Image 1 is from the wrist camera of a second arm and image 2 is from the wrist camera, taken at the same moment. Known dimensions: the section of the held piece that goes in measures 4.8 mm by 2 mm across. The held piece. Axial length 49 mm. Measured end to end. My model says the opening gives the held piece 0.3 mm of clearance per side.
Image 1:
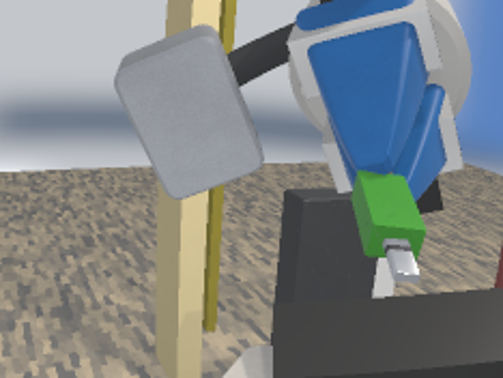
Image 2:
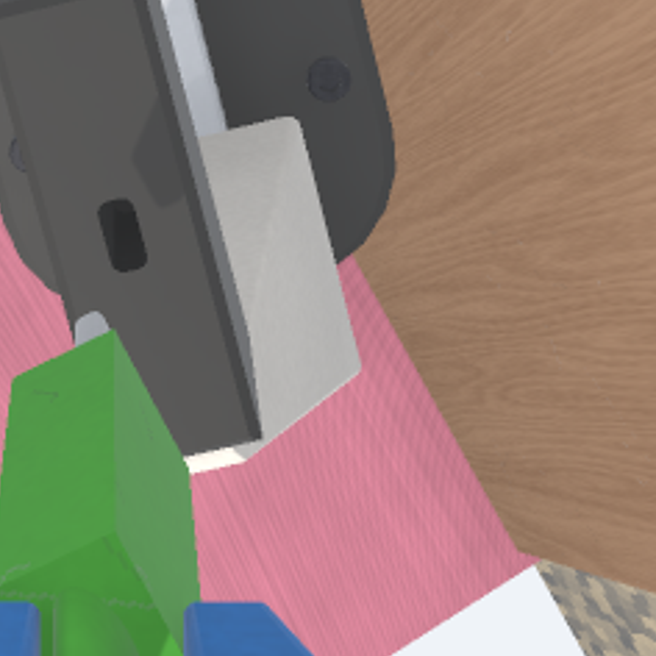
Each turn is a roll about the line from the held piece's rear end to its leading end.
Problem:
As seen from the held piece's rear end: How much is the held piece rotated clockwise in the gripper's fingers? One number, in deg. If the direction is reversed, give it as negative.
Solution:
-27.1
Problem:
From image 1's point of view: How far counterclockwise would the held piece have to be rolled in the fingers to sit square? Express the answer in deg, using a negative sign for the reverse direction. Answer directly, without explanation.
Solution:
27.1
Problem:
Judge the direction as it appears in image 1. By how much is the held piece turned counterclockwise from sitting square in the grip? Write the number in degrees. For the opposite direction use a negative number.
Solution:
-27.1
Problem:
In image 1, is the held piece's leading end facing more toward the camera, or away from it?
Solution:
Toward
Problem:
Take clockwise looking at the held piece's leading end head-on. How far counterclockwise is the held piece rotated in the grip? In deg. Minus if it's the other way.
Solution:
-27.1
